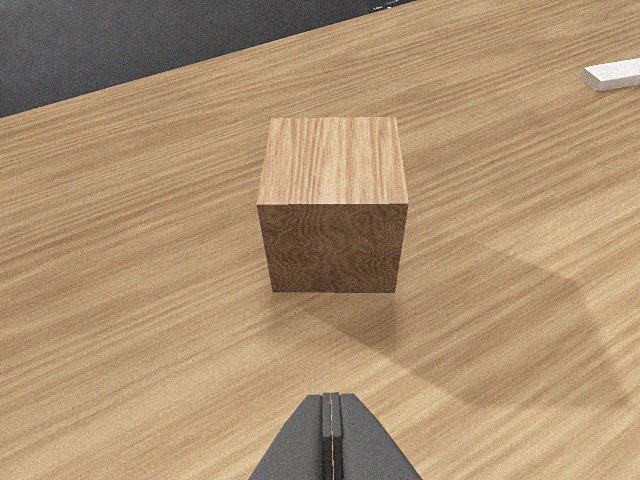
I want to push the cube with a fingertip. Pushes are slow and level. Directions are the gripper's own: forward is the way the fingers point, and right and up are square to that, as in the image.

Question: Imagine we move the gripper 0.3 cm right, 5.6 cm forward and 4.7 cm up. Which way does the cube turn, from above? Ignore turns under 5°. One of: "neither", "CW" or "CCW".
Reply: neither

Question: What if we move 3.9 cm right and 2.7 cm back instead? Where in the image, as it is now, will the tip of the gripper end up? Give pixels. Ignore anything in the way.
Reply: [491, 465]
